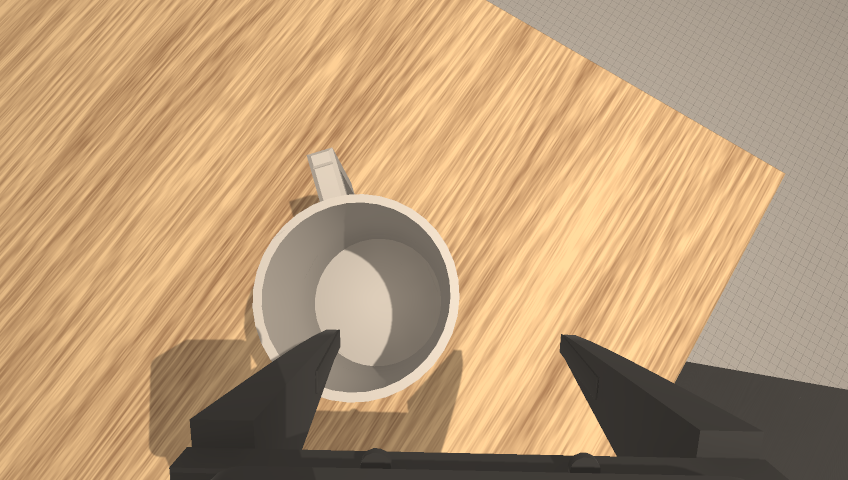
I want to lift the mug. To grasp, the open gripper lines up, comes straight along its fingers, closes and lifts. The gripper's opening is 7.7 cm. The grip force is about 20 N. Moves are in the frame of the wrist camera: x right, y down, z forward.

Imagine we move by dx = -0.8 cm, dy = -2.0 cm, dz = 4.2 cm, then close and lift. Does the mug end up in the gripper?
Yes

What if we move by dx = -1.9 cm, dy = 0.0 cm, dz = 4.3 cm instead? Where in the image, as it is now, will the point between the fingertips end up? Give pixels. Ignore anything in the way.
[402, 317]

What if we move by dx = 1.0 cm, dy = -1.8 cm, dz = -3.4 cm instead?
[495, 305]

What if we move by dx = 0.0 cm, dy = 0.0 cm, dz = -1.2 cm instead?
[452, 349]

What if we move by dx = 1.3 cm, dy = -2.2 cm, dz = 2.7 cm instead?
[476, 271]
